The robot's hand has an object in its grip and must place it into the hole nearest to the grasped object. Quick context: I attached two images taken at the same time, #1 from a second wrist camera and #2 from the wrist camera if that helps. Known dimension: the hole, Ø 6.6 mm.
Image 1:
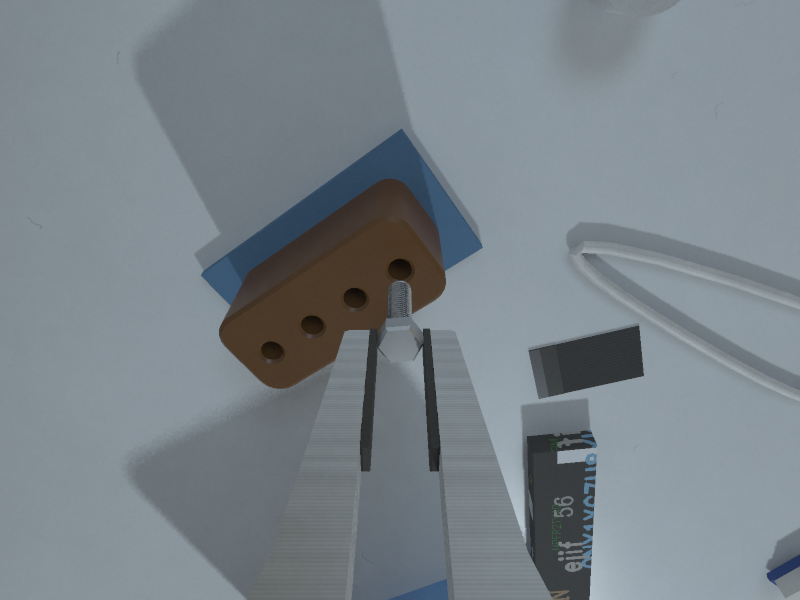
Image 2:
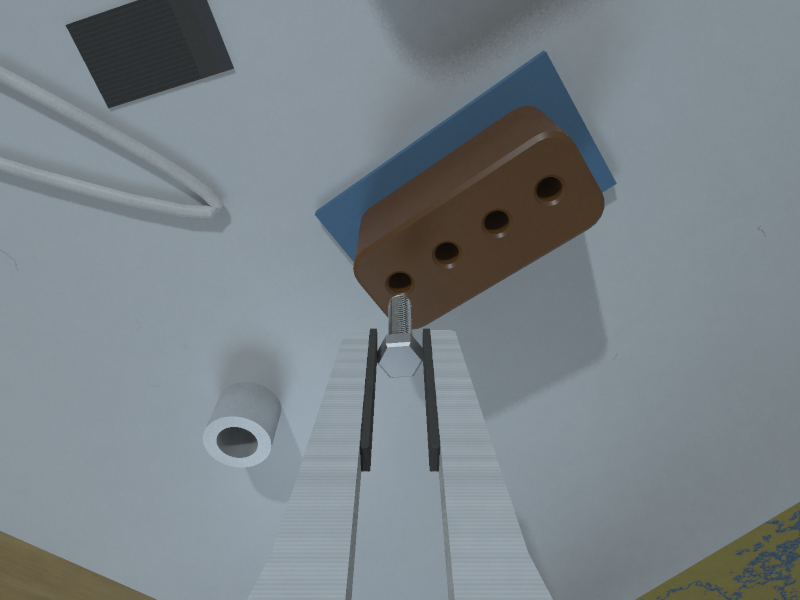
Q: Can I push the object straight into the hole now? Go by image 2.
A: Yes. It's lined up and straight, so slide it straight in.
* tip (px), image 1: (399, 290)
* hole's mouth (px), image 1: (399, 270)
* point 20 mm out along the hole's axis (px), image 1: (399, 307)
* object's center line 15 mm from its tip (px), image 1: (399, 320)
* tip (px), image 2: (400, 304)
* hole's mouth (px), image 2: (400, 284)
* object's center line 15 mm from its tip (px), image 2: (400, 335)
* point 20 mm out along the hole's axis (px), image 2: (400, 321)
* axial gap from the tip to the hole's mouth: 11.2 mm
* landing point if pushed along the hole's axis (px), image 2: (400, 284)
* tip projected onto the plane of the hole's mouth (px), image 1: (399, 270)
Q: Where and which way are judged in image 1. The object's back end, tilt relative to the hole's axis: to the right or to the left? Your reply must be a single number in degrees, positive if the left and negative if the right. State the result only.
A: 0
